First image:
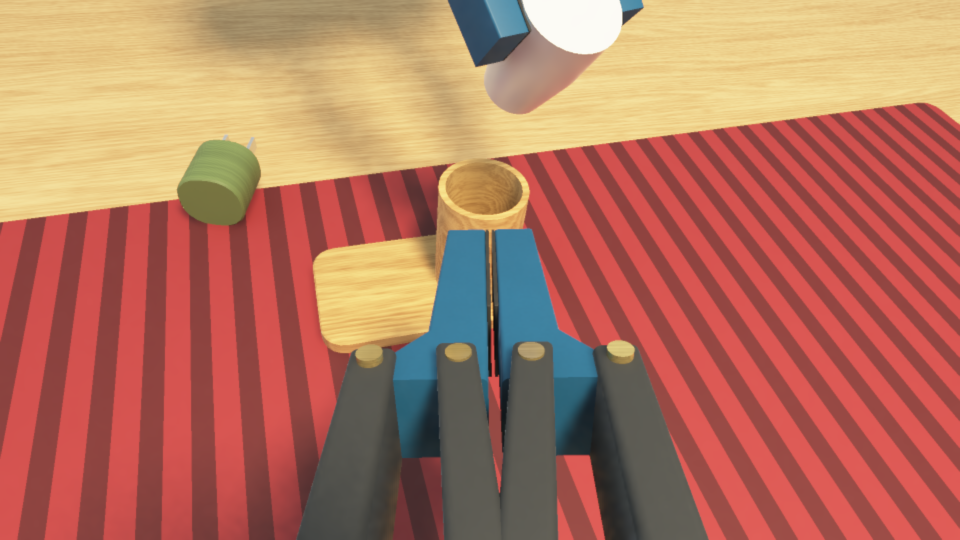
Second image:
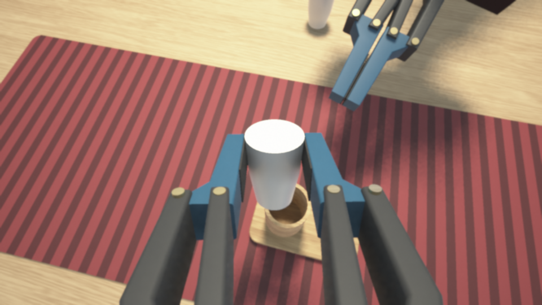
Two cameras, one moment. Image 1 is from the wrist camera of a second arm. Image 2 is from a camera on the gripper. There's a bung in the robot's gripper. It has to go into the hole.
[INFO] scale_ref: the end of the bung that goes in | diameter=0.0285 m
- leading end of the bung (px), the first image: (514, 85)
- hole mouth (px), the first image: (484, 187)
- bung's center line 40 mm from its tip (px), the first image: (566, 12)
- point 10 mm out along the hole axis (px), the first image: (486, 166)
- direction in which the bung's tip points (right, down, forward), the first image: [-0.32, 0.23, 0.92]
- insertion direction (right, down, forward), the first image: [-0.08, 0.65, 0.76]
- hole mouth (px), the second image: (287, 204)
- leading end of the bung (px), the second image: (274, 196)
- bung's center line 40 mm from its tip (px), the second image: (274, 141)
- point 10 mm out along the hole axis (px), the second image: (288, 200)
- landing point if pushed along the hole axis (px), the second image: (273, 210)
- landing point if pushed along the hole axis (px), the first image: (501, 172)

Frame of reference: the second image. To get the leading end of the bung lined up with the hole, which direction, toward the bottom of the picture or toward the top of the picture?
up

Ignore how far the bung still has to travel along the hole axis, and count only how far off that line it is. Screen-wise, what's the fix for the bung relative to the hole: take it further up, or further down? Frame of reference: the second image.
Take it further up on the screen.

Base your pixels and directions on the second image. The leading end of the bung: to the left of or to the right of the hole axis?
left

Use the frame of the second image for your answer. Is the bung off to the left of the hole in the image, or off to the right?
It's off to the left.

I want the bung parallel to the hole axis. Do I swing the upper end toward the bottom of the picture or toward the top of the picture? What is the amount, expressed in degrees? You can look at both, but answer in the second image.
down, 29 degrees

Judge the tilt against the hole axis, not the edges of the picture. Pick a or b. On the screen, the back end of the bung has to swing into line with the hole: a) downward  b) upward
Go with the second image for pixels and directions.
a
